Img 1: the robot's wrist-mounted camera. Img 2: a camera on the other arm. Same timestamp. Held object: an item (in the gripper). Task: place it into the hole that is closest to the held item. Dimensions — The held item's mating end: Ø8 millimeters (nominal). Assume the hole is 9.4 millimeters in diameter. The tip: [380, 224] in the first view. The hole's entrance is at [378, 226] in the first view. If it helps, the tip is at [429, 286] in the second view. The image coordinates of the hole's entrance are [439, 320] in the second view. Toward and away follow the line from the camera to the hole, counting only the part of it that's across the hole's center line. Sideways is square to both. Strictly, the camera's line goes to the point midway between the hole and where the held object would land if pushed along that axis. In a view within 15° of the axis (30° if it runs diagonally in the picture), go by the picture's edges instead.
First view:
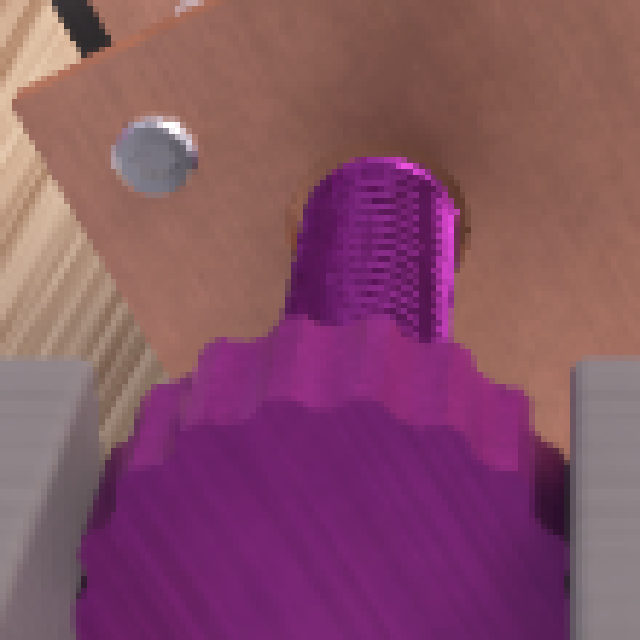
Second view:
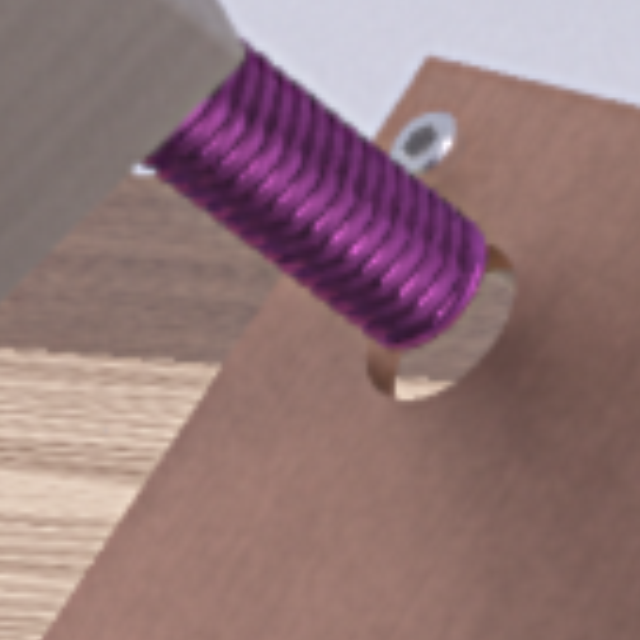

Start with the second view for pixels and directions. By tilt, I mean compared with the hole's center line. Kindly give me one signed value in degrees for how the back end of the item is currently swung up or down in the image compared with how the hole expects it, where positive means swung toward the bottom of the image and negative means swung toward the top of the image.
+3.2°
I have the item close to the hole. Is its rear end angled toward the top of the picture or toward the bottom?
Bottom
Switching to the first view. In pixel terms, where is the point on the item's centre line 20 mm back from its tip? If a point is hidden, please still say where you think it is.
[354, 415]
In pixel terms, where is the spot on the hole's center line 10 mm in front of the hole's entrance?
[363, 303]
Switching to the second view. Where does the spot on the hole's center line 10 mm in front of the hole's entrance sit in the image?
[317, 211]
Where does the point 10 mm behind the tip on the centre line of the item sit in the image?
[298, 184]
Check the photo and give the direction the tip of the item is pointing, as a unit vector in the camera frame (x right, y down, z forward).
[0.70, 0.48, 0.53]
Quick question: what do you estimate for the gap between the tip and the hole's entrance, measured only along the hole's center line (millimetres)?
2
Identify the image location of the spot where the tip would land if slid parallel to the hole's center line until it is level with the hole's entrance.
[456, 310]
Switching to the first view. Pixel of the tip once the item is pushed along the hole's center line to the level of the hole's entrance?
[383, 208]
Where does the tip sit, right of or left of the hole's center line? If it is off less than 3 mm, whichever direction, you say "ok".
ok
